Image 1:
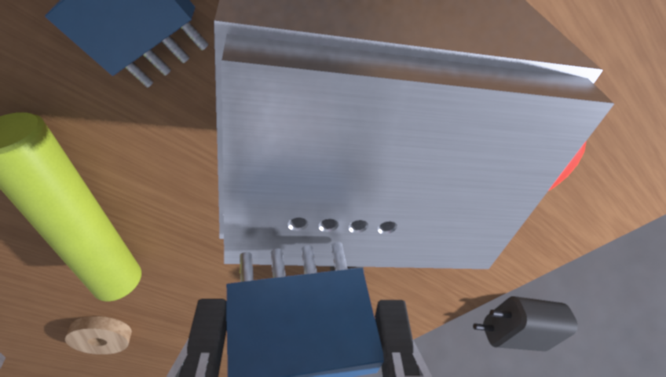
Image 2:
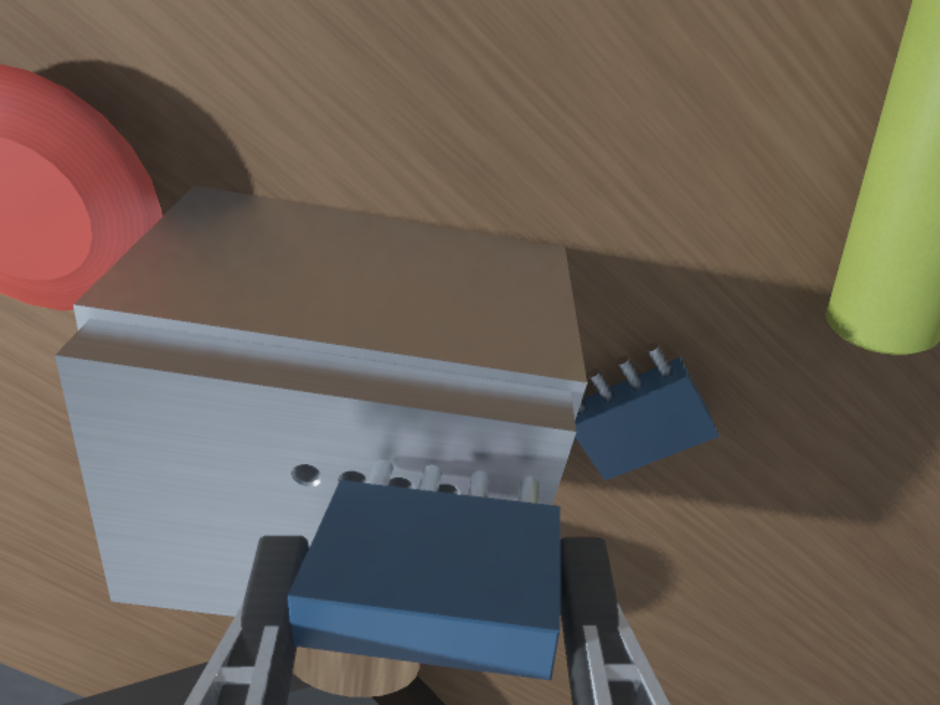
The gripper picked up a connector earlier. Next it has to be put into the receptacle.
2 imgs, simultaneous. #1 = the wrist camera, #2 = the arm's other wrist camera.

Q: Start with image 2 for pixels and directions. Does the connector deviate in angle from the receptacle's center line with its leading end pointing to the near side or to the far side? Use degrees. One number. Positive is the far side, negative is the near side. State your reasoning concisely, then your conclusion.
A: Leading end at (456, 475)
30 mm back along its center line: (424, 625)
If it were straight, that would be at (442, 644)
The difference has a component of 14.1 px to the near side
At about 4.66 px/mm, that's 14.1 / 4.66 = 3.0 mm
Its rear end leans asin(3.0 / 30) = 6° that way, so its leading end points to the far side
Answer: 6
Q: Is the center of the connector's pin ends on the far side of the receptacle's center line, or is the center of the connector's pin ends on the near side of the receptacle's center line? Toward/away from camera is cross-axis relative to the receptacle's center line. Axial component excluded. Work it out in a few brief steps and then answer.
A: Image 2: leading end at (456, 475), receptacle at (376, 485)
Image 1: leading end at (291, 250), receptacle at (343, 225)
Let g be the gap along the axis, d the offset away from image 2's camera, and s the offset to the right in image 2
s ≈ 12.9 mm
In image 2 it looks -3.8 mm out along the axis: 0.73 g + 0.69 d - 0.05 s = -3.8
In image 1 it looks 4.3 mm out along the axis: 0.78 g - 0.61 d - 0.17 s = 4.3
Solving: g = 2.6 mm, d = -7.3 mm
Answer: Near side
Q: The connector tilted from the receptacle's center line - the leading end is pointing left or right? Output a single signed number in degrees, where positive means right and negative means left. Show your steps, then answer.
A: Leading end at (456, 475)
30 mm back along its center line: (424, 625)
If it were straight, that would be at (442, 644)
The difference has a component of 21.8 px left
At about 7.89 px/mm, that's 21.8 / 7.89 = 2.8 mm
Its rear end leans asin(2.8 / 30) = 5° that way, so its leading end points right
Answer: 5
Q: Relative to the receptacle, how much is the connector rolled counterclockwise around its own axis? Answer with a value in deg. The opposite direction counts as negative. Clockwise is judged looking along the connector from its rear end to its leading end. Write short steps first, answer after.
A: Across its leading end, its midline runs from (376, 466) to (537, 485)
Matched to the receptacle, that would run from (376, 459) to (536, 492)
So it's rolled about 6° counterclockwise
Answer: 6
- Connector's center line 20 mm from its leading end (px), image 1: (301, 324)
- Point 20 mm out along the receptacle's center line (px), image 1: (353, 293)
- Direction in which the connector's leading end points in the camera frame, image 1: [-0.17, -0.77, 0.61]
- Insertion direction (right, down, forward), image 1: [-0.09, -0.70, 0.70]
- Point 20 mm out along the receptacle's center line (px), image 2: (356, 583)
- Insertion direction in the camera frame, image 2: [0.03, -0.57, 0.82]
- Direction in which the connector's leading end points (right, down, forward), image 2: [0.10, -0.46, 0.88]
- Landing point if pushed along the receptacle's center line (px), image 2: (457, 464)
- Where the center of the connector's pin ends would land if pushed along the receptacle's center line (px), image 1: (291, 242)
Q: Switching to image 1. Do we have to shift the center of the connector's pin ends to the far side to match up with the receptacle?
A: No
